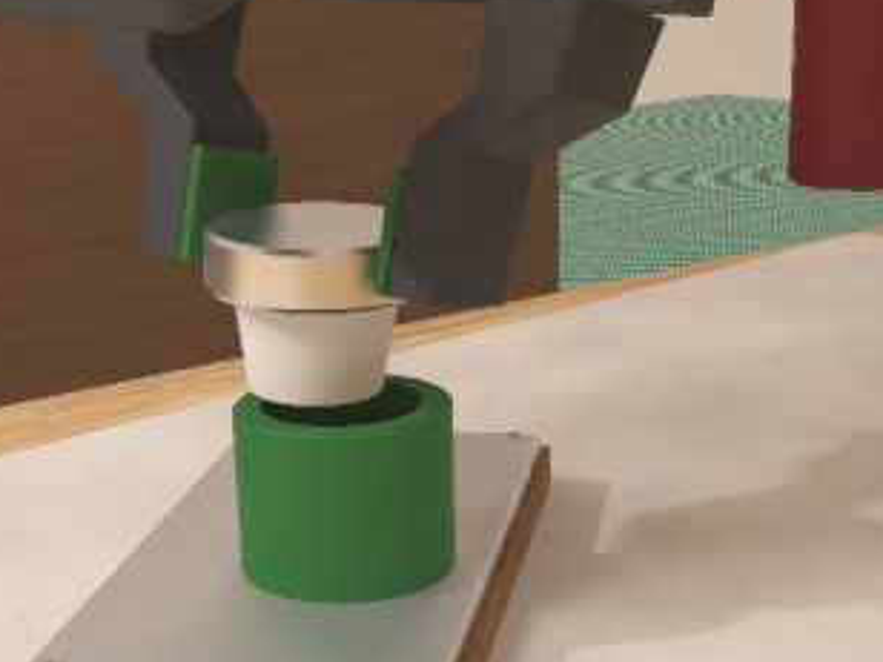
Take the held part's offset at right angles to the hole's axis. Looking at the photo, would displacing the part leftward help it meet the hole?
No

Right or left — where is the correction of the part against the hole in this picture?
Right

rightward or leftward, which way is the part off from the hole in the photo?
leftward

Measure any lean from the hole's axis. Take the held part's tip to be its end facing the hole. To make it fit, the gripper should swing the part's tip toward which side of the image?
Right

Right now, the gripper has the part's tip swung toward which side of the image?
Left

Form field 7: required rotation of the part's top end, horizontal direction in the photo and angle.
Left, 3°

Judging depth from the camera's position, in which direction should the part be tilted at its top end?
Away from the camera's position

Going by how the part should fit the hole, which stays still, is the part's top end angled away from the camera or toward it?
The top end is angled 2 degrees toward the camera.

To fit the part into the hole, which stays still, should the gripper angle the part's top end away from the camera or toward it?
Angle the top end 2 degrees away from the camera.

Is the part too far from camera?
Yes
